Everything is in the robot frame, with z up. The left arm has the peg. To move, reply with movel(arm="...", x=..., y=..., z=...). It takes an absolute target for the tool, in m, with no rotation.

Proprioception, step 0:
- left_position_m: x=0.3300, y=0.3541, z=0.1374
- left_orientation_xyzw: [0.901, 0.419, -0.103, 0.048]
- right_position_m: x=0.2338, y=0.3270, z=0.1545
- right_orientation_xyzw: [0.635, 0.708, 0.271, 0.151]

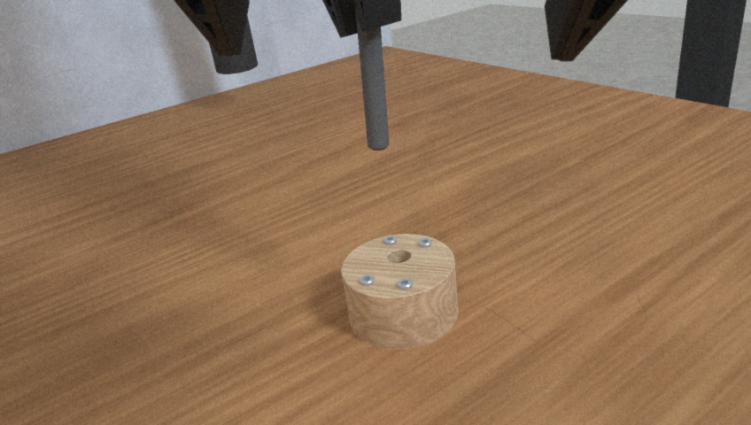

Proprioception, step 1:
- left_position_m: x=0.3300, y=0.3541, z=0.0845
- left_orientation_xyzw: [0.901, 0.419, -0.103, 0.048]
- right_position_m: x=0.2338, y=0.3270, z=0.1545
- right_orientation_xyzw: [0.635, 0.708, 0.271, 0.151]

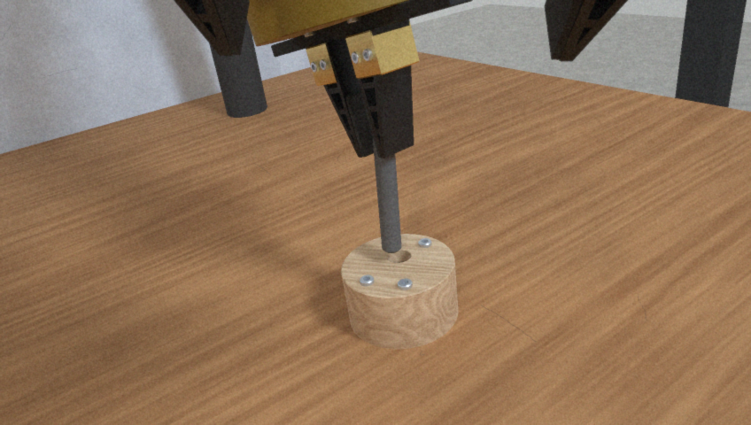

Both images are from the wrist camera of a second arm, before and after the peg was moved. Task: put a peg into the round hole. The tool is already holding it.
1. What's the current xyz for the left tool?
x=0.3300, y=0.3541, z=0.0845
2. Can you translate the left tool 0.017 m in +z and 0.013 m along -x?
movel(arm="left", x=0.3170, y=0.3541, z=0.1015)
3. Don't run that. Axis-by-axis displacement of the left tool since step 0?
x=0.0000, y=0.0000, z=-0.0529
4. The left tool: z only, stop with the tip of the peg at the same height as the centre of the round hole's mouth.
movel(arm="left", x=0.3300, y=0.3541, z=0.0783)
